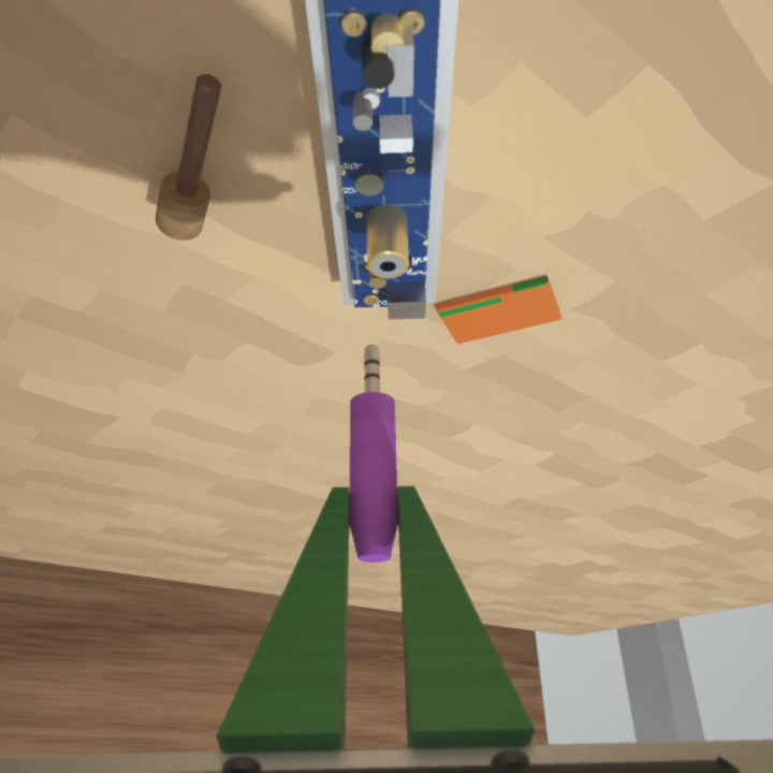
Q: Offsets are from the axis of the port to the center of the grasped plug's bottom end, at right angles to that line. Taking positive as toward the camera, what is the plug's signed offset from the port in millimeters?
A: -1.1 mm
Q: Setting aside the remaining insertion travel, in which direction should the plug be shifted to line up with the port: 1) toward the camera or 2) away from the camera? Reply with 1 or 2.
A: 1
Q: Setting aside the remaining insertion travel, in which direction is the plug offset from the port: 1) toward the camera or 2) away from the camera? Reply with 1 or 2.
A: 2
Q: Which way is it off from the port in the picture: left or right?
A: Left
